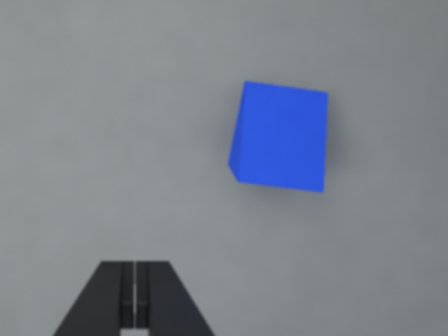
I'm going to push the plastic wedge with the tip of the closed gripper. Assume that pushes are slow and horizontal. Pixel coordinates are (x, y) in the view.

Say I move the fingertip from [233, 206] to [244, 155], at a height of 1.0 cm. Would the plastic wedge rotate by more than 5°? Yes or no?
Yes
